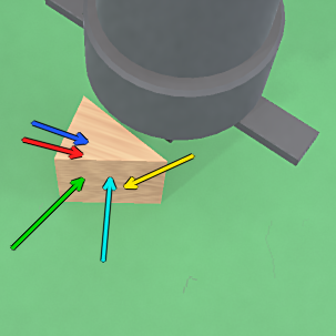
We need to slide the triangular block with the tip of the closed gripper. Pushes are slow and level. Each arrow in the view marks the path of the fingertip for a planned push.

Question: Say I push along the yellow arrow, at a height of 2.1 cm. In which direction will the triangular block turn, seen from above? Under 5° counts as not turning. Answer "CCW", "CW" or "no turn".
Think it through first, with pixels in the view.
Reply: The push goes from [192, 156] to [126, 186].
In the view, it goes mostly left.
The center of mass is at [102, 161].
The push's line passes below the center of mass.
Pushing left, below the center of mass, turns it clockwise.
Answer: CW
